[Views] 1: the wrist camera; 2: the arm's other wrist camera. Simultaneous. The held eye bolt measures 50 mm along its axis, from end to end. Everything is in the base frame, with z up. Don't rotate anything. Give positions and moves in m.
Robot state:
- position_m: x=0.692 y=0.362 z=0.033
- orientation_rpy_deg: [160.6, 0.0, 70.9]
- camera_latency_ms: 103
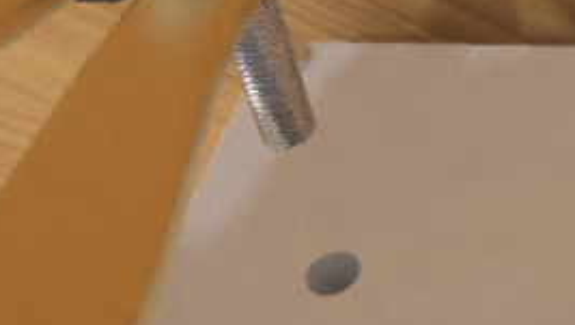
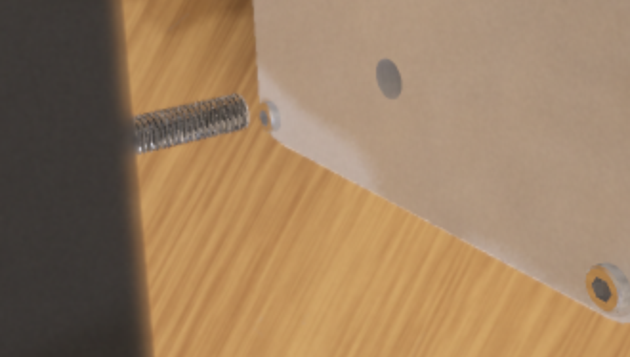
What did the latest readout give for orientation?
[160.6, 0.0, 70.9]
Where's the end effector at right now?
x=0.692 y=0.362 z=0.033
